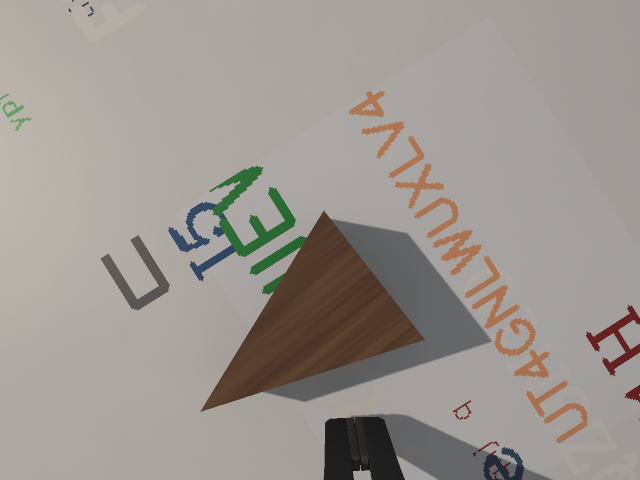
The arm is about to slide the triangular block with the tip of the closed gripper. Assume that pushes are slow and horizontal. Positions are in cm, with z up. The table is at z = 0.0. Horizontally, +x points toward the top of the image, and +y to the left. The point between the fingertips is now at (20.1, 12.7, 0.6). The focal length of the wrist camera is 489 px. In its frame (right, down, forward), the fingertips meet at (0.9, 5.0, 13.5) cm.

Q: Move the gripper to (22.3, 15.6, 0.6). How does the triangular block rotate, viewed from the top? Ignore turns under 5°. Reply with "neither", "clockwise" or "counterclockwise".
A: clockwise
